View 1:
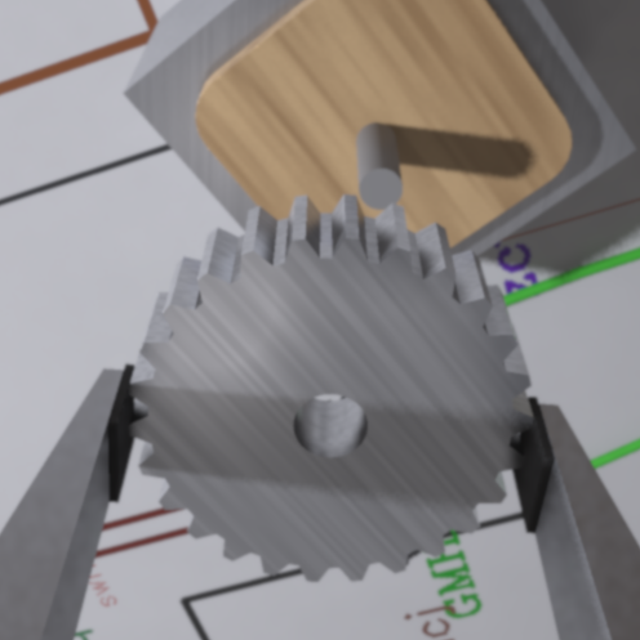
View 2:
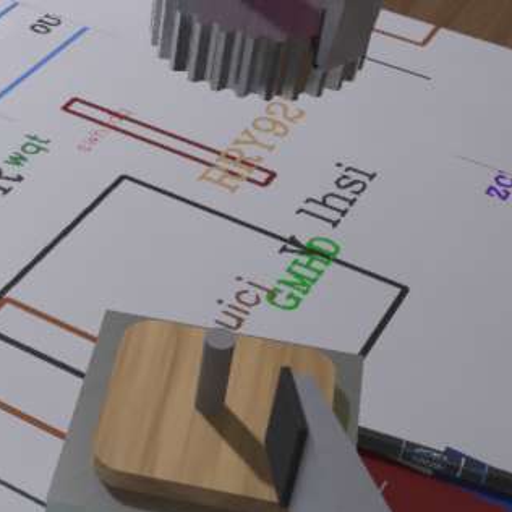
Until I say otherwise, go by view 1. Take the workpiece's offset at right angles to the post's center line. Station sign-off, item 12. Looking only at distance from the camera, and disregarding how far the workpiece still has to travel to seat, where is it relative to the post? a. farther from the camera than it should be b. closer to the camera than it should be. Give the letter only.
b
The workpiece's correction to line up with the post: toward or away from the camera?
Away
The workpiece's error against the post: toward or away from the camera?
Toward
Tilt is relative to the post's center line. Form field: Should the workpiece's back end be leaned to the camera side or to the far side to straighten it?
The back end should be leaned 2° to the far side.
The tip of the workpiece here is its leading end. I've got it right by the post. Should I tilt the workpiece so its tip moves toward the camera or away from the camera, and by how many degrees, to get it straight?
Tip toward the camera, 2°
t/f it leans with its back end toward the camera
true
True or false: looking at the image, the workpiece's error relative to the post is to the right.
False
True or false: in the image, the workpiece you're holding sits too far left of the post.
True
